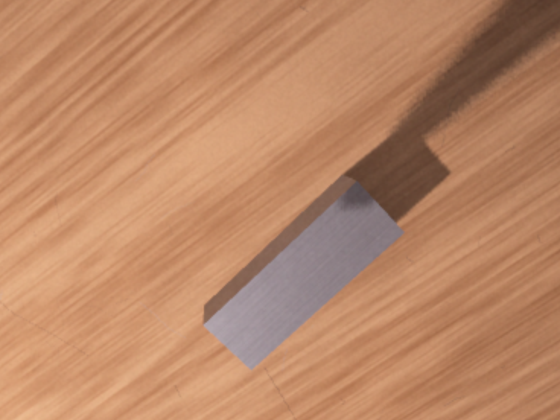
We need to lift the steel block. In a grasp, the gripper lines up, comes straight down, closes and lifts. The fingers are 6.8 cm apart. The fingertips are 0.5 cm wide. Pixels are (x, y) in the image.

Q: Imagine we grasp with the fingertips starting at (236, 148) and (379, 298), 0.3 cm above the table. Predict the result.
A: It's held firmly, and lifts cleanly.
